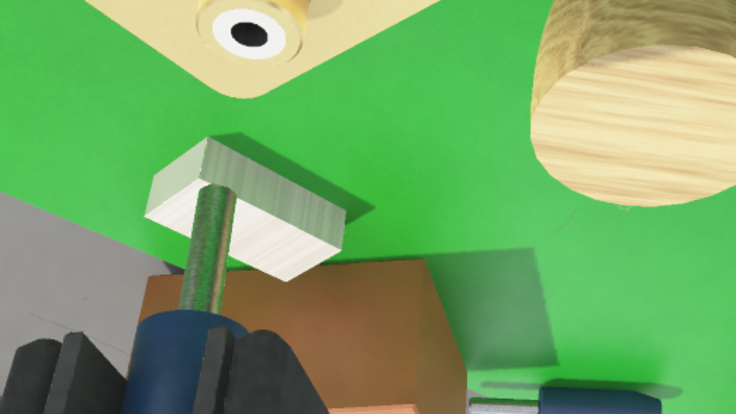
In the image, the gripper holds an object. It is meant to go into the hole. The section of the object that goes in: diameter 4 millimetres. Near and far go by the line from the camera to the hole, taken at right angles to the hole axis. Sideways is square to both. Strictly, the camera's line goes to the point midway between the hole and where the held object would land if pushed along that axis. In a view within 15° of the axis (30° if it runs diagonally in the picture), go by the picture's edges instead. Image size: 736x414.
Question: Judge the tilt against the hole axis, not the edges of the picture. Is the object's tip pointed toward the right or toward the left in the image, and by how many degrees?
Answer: Toward the left, 2°
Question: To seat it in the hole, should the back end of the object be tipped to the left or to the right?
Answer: left
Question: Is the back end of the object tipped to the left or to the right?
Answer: right
